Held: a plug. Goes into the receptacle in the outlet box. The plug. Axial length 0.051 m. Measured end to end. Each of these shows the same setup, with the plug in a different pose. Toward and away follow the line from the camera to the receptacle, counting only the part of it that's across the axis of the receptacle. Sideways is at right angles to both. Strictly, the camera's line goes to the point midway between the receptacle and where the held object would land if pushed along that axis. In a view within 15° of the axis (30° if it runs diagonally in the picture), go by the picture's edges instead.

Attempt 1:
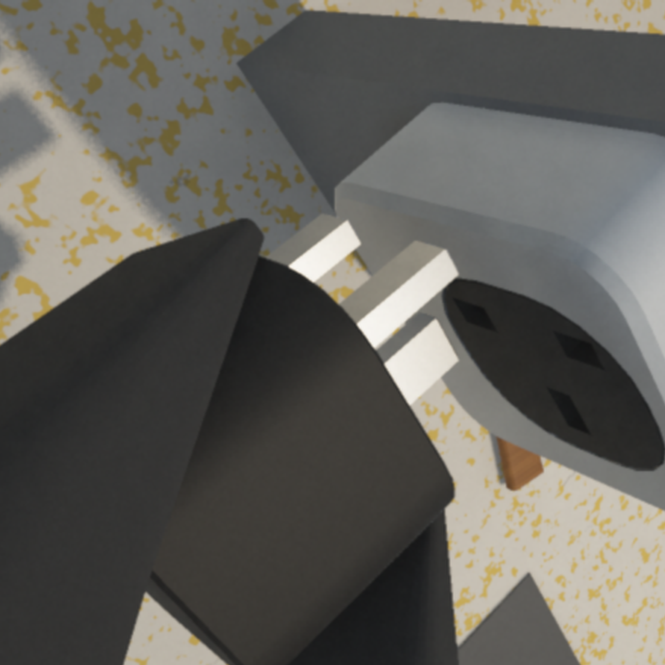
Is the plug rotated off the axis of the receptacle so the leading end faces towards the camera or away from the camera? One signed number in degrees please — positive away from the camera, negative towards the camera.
2

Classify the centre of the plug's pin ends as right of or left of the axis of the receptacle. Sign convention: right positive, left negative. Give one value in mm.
-21.6

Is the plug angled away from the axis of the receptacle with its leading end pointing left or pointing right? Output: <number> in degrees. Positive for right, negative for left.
3

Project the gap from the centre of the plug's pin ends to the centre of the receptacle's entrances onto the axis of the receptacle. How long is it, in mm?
5.7 mm

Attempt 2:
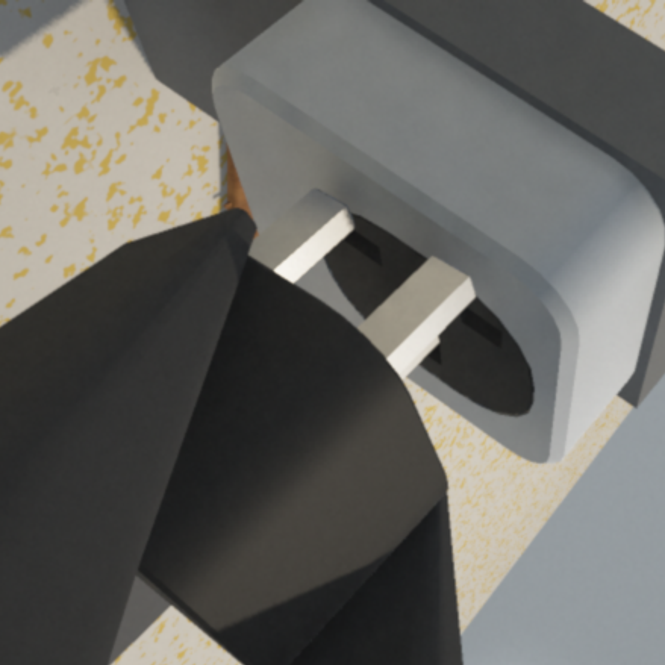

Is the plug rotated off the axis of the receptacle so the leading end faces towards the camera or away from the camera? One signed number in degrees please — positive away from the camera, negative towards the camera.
-1

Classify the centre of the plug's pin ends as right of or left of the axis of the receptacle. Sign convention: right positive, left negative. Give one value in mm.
-4.6

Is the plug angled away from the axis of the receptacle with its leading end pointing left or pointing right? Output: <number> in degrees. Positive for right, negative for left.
1

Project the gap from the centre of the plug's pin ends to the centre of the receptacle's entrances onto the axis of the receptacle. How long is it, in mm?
1.8 mm

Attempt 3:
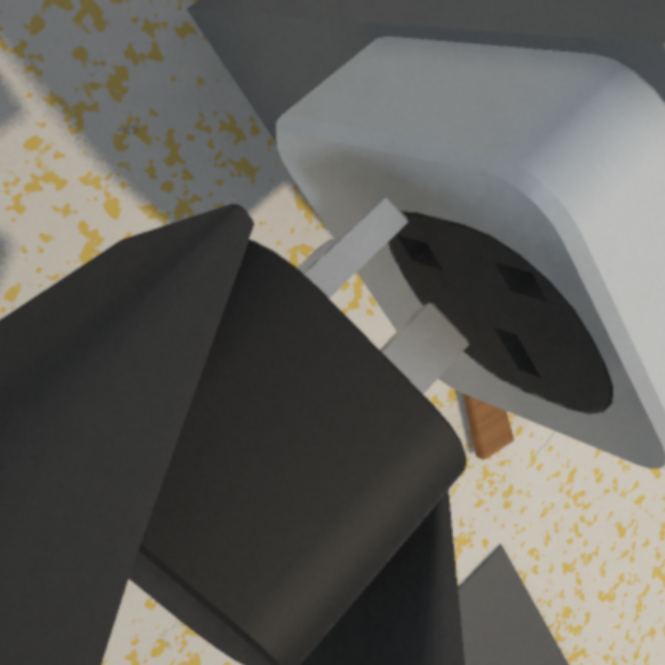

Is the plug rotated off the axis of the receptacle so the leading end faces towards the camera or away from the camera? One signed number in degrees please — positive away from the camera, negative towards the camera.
4

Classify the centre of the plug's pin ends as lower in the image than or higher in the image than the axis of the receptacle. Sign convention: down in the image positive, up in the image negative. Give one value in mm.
-11.7

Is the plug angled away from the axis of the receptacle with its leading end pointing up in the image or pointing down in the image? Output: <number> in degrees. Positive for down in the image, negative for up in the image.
-2

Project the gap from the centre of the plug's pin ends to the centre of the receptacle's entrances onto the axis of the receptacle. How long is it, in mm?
5.4 mm

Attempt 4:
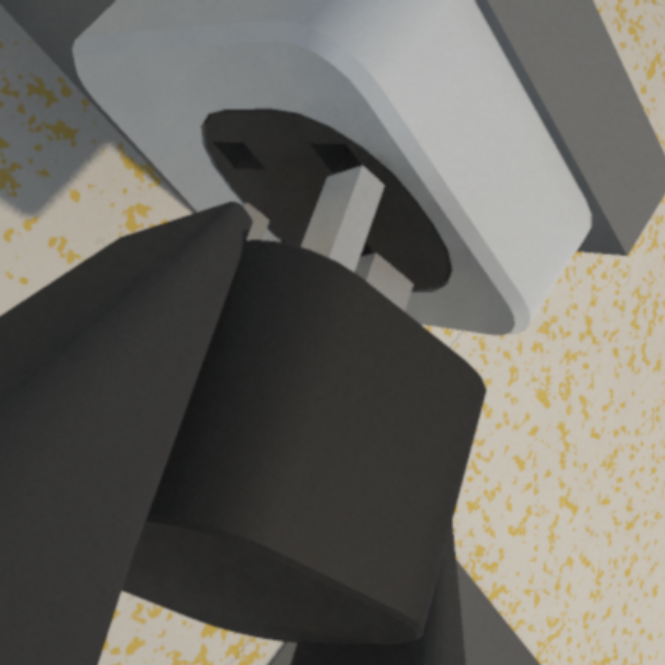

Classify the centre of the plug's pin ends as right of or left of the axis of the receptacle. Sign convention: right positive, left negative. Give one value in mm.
5.1

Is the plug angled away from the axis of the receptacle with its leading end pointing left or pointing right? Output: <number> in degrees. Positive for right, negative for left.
-14

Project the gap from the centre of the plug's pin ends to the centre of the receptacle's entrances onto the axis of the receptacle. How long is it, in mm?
5.7 mm

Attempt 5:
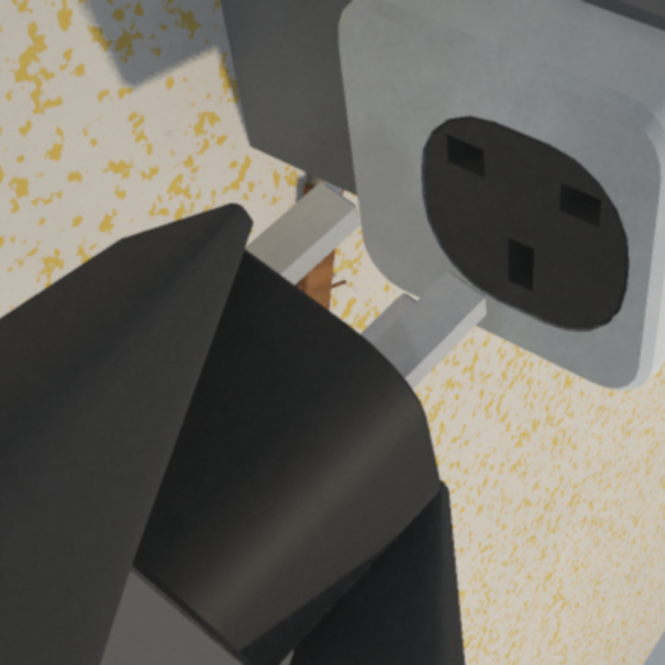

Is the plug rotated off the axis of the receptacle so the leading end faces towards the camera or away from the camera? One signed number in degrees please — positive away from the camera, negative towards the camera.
-15

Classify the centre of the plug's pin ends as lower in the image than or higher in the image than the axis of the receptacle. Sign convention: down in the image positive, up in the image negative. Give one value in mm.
-3.7

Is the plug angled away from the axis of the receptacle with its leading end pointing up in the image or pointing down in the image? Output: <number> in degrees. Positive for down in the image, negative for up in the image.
-5

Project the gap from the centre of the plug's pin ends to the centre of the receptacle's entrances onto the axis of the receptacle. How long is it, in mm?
30.1 mm

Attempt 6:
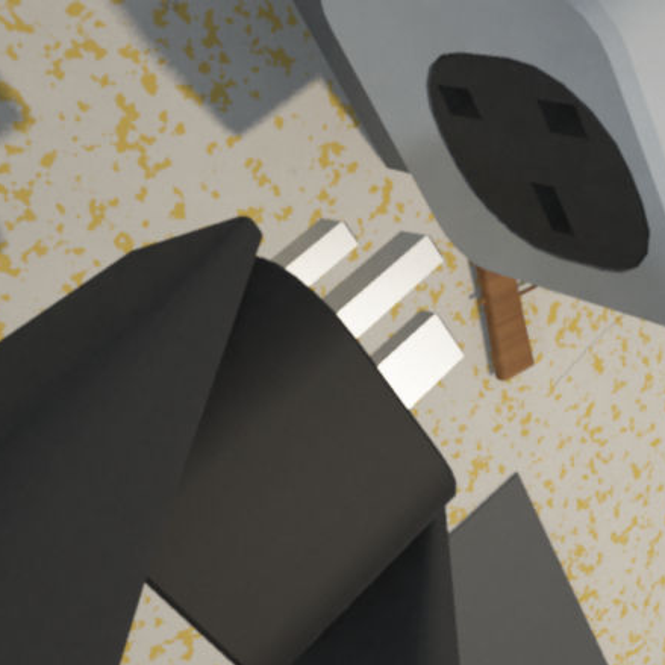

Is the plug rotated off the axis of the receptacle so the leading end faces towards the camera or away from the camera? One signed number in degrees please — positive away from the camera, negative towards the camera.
0

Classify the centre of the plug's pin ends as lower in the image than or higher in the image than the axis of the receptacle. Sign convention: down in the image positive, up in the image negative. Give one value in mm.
2.0

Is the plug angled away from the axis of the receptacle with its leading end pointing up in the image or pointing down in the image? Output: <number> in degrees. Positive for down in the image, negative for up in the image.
0

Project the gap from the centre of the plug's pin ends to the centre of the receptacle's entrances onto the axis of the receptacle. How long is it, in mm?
23.9 mm
